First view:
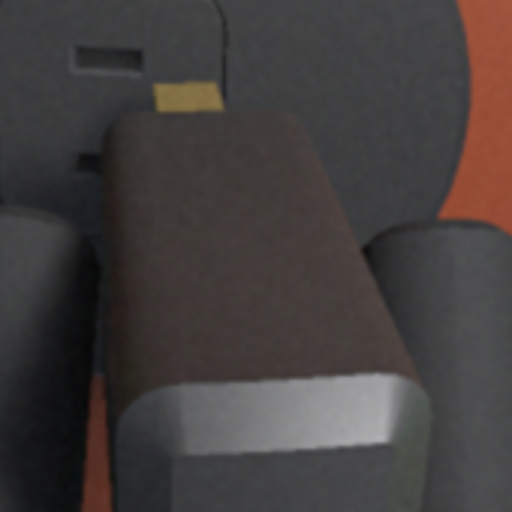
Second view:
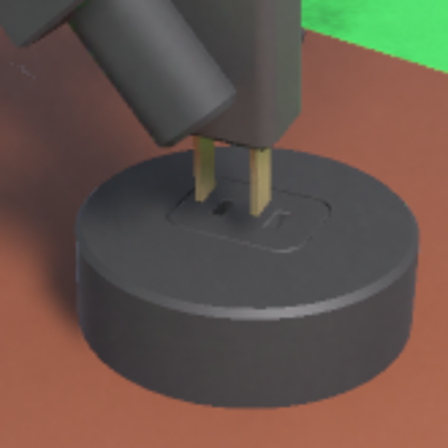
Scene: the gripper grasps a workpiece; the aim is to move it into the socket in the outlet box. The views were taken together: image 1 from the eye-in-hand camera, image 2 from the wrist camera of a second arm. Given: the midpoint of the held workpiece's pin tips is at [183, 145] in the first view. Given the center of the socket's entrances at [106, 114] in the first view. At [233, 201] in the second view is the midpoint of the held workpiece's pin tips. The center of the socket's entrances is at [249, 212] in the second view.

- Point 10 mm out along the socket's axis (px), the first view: [96, 152]
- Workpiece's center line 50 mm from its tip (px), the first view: [244, 430]
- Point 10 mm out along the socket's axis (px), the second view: [250, 171]
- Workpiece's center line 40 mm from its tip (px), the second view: [228, 32]
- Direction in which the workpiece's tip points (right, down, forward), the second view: [-0.01, 0.87, 0.49]
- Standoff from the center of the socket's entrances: 7 mm
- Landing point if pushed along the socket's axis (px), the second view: [232, 230]
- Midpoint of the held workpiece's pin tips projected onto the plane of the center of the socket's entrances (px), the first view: [186, 119]
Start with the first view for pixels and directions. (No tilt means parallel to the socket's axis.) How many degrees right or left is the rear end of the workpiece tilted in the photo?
7° right.
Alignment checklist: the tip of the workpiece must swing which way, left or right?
right
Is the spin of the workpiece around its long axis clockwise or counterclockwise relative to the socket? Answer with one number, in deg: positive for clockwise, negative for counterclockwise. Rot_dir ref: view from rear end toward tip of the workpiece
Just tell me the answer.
0
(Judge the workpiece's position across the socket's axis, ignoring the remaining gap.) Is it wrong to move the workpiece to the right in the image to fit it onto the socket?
Yes
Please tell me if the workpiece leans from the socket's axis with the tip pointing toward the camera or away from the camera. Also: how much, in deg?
Away, 2 degrees
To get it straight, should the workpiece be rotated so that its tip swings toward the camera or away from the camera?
Toward the camera
